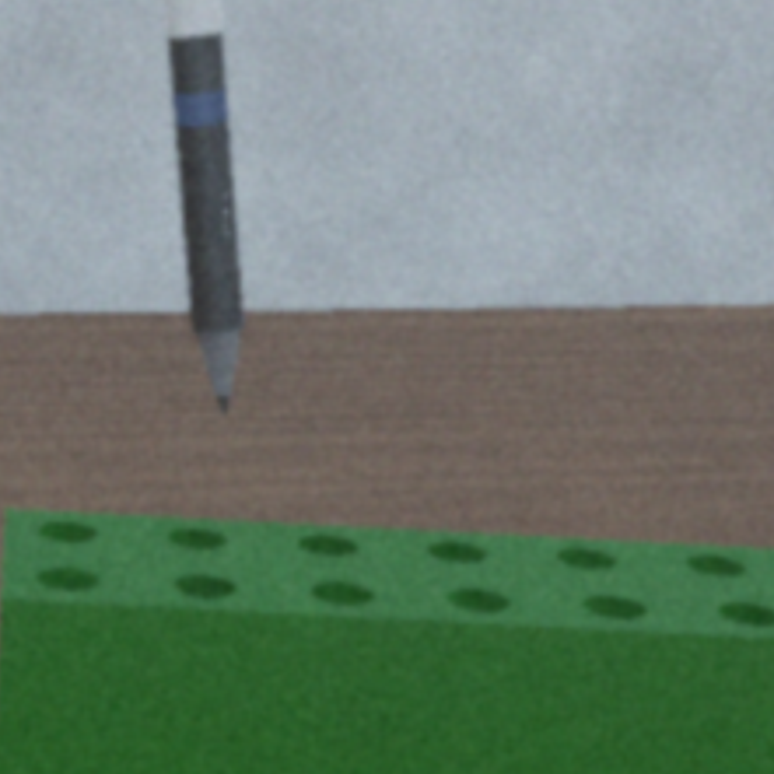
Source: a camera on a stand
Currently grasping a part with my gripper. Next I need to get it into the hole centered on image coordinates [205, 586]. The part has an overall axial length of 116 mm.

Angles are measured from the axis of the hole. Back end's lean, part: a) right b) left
b
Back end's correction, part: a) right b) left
a
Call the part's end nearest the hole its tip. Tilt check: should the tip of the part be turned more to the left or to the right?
left
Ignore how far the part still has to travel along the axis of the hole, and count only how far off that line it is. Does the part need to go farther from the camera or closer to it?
Farther from the camera, by 12.6 mm.
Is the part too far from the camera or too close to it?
Too close to the camera, by 12.6 mm.
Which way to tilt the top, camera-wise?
Toward the camera.
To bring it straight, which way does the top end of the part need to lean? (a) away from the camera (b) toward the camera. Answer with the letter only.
b
